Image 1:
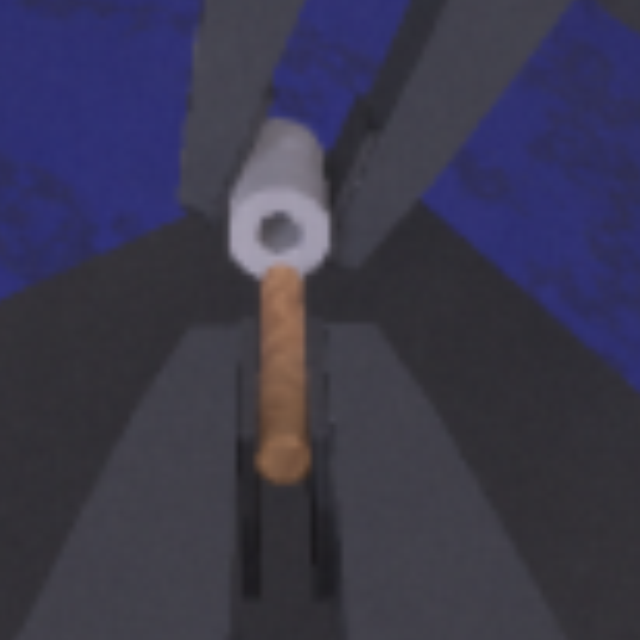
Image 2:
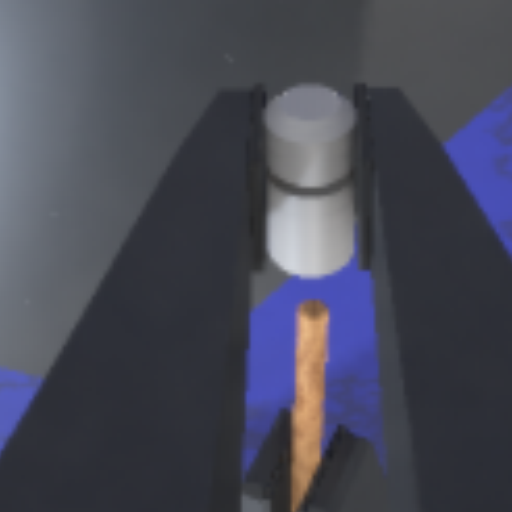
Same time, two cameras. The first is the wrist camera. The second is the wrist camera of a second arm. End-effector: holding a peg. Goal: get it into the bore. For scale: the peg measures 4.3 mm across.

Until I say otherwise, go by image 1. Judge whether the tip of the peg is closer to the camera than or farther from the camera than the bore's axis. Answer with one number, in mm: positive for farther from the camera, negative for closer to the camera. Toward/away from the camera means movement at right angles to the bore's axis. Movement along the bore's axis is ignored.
0.0
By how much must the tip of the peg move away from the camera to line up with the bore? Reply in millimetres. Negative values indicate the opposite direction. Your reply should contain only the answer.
0.0
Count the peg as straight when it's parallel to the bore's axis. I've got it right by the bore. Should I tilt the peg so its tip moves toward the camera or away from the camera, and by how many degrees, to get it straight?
Tip toward the camera, 6°
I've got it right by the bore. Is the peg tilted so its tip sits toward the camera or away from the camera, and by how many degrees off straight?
Tip away from the camera, 6°
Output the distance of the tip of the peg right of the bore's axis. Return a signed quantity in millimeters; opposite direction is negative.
0.2
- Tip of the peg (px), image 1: (281, 282)
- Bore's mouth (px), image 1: (279, 235)
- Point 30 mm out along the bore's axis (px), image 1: (281, 366)
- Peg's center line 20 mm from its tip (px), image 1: (282, 356)
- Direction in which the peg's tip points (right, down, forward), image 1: [0.02, -0.34, 0.94]
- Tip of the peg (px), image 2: (313, 307)
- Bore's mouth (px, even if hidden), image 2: (311, 246)
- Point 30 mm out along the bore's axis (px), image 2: (313, 392)
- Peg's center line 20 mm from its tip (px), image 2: (308, 410)
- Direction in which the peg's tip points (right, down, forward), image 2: [0.02, -0.88, -0.47]
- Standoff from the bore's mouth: 11.8 mm
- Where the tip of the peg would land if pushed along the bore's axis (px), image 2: (312, 246)
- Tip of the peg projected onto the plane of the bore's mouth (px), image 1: (280, 235)
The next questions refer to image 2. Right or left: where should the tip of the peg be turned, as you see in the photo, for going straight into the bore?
left
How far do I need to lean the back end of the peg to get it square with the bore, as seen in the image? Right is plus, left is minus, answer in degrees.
3°
